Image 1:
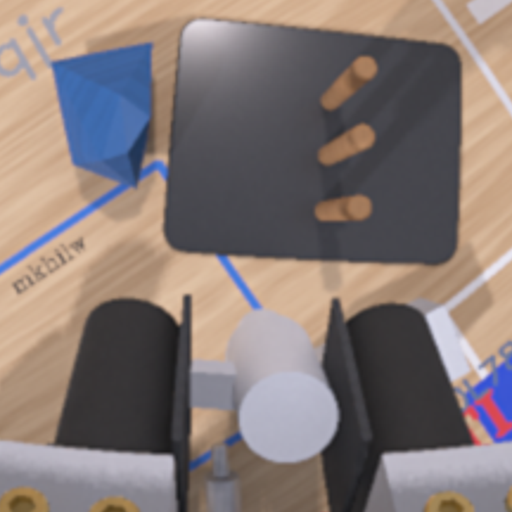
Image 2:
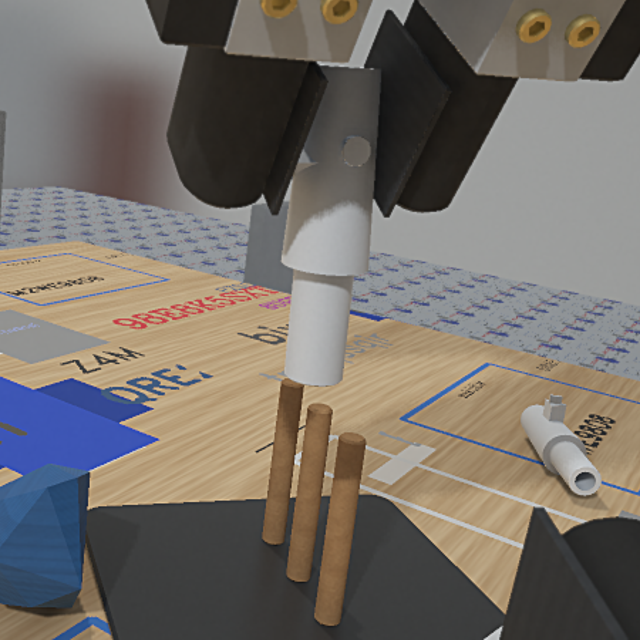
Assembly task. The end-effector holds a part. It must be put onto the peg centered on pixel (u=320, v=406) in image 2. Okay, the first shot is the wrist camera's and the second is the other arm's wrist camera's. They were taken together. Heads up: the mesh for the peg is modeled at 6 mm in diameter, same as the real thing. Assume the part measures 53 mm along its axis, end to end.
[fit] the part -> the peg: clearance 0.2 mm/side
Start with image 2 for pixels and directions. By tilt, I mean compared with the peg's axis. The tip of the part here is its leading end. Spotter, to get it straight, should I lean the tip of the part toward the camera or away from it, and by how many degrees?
Toward the camera, 2°

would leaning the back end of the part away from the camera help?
yes

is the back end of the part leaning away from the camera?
no

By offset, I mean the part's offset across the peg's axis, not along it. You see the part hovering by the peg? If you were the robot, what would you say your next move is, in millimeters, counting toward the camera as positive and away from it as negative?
-51 mm

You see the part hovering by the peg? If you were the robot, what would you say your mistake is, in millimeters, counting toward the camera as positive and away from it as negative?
+51 mm

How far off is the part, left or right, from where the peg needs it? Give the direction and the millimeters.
2 mm left

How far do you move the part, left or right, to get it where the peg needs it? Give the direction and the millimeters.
2 mm right
